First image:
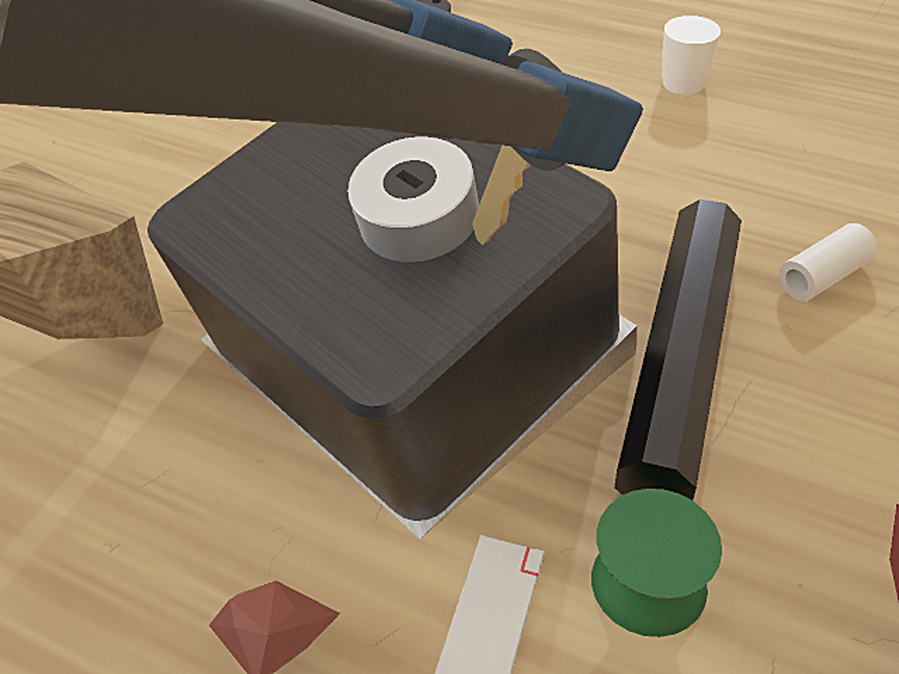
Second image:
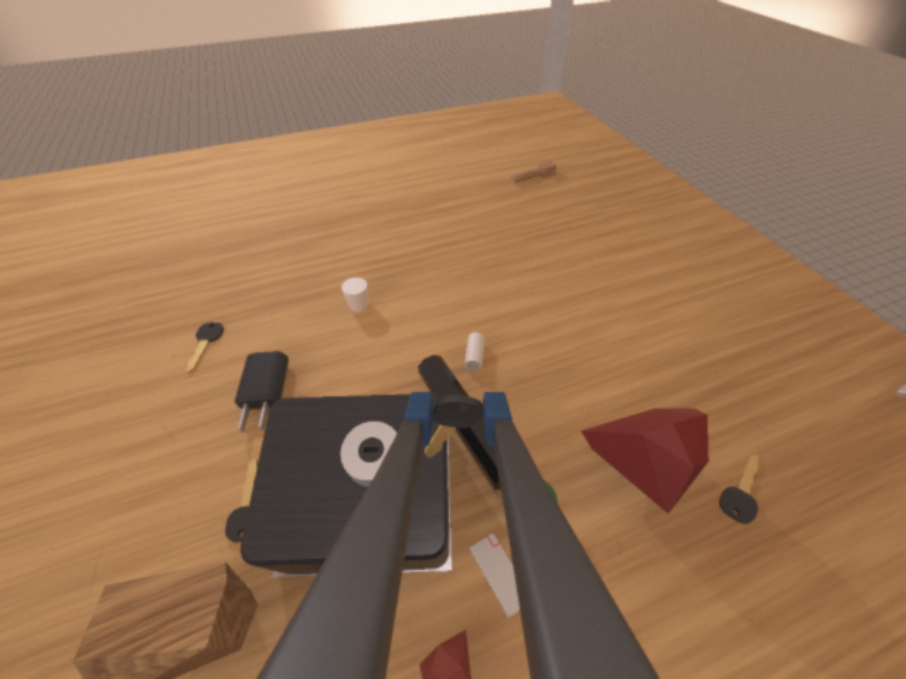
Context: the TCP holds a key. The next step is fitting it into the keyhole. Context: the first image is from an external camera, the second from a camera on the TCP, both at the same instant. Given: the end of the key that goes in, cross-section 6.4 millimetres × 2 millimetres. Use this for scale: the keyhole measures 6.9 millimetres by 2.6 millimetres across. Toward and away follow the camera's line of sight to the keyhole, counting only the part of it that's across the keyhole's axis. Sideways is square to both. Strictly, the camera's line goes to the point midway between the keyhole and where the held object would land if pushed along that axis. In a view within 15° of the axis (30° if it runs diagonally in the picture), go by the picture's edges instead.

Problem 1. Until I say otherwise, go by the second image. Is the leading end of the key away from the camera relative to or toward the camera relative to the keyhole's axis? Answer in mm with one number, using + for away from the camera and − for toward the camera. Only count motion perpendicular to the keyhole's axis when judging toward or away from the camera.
-13.7
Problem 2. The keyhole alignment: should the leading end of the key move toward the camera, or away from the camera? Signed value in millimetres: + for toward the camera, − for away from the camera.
-13.7
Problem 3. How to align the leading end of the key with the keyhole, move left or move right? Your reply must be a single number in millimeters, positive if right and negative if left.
-24.5
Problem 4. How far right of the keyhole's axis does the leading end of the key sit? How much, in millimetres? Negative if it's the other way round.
24.5
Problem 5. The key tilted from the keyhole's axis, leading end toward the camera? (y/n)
Yes
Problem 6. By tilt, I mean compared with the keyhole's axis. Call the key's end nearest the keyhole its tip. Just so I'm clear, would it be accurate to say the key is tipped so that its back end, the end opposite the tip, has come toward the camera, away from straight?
No
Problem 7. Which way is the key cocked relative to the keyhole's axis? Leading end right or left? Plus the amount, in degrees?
Left, 22 degrees
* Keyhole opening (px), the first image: [409, 179]
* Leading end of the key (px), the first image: [482, 239]
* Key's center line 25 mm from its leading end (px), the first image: [514, 163]
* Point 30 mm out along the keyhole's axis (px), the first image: [381, 70]
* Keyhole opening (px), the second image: [371, 449]
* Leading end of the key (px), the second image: [429, 455]
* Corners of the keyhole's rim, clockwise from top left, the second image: [363, 447], [378, 446], [378, 452], [363, 452]
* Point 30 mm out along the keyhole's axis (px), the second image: [359, 426]
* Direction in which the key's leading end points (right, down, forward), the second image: [-0.34, 0.64, 0.69]
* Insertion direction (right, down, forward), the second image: [0.00, 0.54, 0.84]
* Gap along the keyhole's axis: 2.2 mm
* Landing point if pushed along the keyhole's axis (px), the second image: [429, 456]
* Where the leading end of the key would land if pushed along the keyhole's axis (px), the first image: [484, 246]
